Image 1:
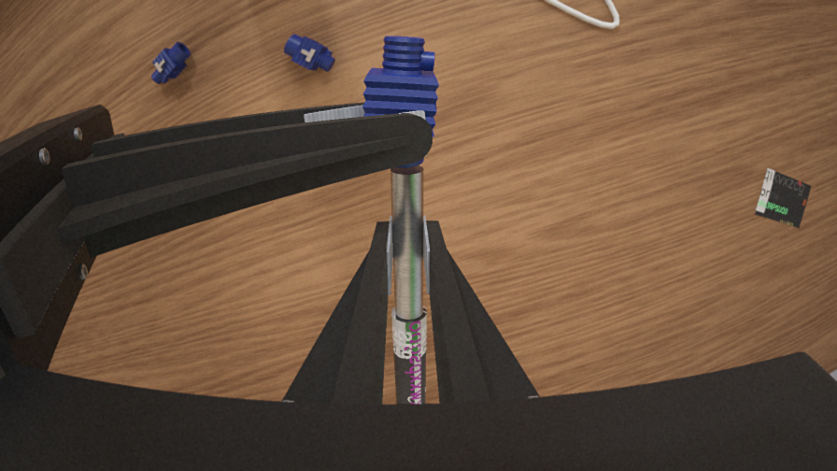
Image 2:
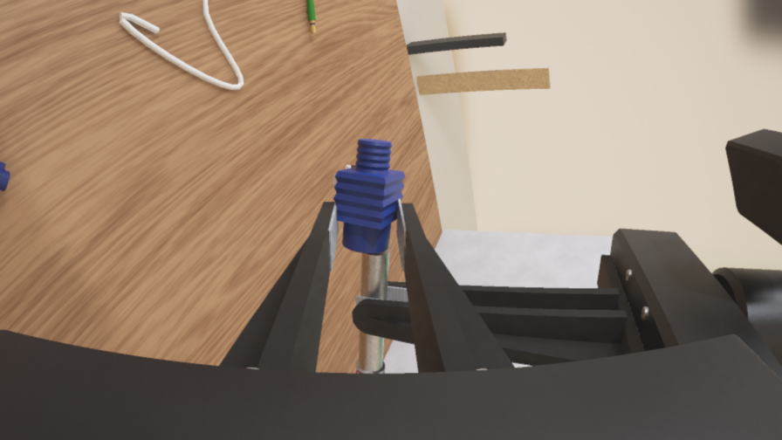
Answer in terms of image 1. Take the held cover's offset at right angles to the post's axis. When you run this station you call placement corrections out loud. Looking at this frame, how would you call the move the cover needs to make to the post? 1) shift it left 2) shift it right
2
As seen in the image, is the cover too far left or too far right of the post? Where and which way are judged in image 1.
Too far left
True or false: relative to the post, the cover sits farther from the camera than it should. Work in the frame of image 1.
True
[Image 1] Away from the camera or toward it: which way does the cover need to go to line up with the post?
toward
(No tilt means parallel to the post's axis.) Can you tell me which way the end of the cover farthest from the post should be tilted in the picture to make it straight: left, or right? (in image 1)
Left
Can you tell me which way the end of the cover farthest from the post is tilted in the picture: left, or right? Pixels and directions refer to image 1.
Right
